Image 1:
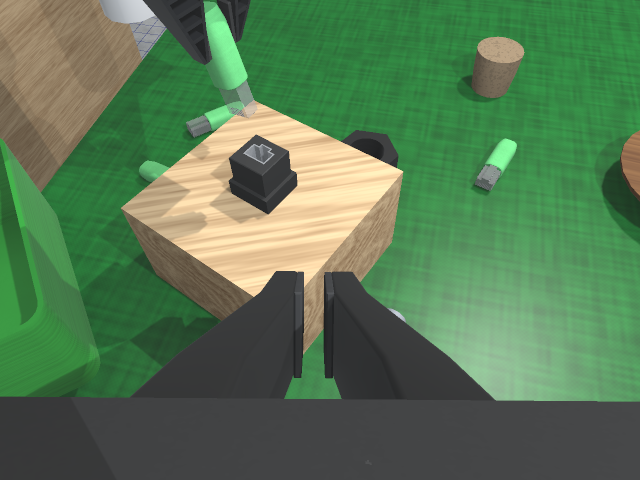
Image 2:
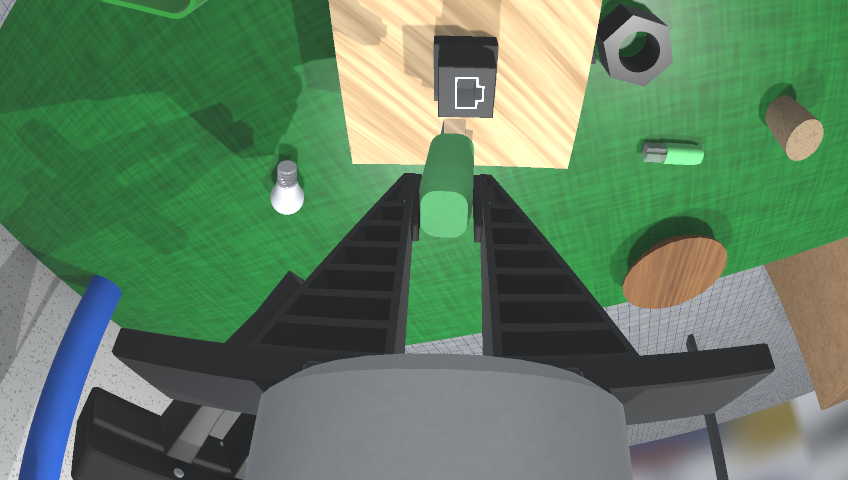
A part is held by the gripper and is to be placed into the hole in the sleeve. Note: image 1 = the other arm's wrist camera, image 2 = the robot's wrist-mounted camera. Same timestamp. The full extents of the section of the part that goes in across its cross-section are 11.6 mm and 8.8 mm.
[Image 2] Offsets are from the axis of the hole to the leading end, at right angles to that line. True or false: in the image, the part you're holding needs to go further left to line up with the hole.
False

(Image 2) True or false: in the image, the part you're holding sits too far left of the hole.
True

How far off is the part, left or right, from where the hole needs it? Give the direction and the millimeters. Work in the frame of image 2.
4.4 mm left

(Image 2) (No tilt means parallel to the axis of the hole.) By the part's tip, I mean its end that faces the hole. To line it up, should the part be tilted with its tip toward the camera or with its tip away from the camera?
Tilt it 13° with its tip toward the camera.

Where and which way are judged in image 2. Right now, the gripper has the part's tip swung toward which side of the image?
Right

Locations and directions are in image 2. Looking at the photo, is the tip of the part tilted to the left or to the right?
To the right.

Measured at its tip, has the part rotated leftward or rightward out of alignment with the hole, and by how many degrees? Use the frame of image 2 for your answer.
Rightward, 2°
